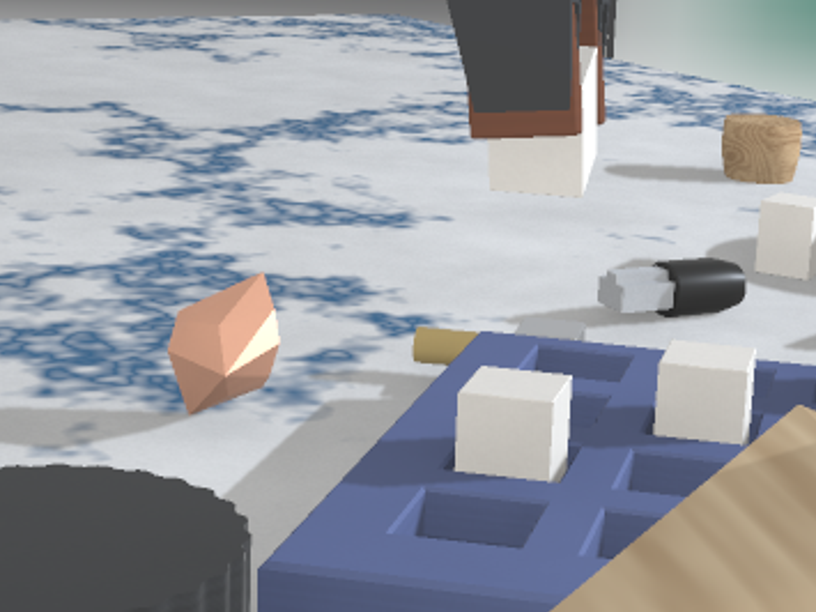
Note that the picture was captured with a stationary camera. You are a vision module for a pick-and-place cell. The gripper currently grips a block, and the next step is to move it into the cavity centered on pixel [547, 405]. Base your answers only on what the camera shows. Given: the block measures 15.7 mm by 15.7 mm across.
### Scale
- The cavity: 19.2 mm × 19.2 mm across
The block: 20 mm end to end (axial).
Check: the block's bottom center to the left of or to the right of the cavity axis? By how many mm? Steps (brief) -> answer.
Bottom at [544, 171], cavity at [547, 405]
Gap along the axis ≈ 44.7 mm
Pushed straight in, it lands at [530, 421]
Its miss has a component of 15.8 px to the left
Scale that way ≈ 5.62 px/mm
Offset = 15.8 / 5.62 = 2.8 mm
Final answer: 2.8 mm left
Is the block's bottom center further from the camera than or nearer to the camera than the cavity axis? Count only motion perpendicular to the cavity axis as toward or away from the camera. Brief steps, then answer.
Bottom at [544, 171], cavity at [547, 405]
Gap along the axis ≈ 44.7 mm
Pushed straight in, it lands at [530, 421]
Its miss has a component of 17.1 px nearer to the camera
Scale that way ≈ 1.75 px/mm
Offset = 17.1 / 1.75 = 9.8 mm
Final answer: Nearer
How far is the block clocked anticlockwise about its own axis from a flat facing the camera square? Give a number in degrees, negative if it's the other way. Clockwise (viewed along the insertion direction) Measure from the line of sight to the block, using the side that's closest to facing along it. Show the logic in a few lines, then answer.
Across its bottom, its midline runs from [498, 168] to [589, 175]
Square to the camera, that would run from [497, 172] to [590, 171]
So it's rolled about 11° clockwise
Final answer: -11
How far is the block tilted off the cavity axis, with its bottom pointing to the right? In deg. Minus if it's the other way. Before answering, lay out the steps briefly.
Bottom at [544, 171]
10 mm back along its center line: [543, 119]
If it were straight, that would be at [547, 113]
The difference has a component of 3.4 px to the left
At about 5.98 px/mm, that's 3.4 / 5.98 = 0.6 mm
Its top leans asin(0.6 / 10) = 3° that way, so its bottom points to the right
Final answer: 3
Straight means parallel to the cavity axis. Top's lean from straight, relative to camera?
19° toward the camera.
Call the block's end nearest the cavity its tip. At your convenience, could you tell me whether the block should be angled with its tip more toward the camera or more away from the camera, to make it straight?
Toward
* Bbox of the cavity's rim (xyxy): [482, 384, 608, 427]
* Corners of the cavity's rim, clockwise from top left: [507, 384], [608, 395], [589, 427], [482, 415]
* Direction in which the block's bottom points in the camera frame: [-0.03, 0.84, 0.54]
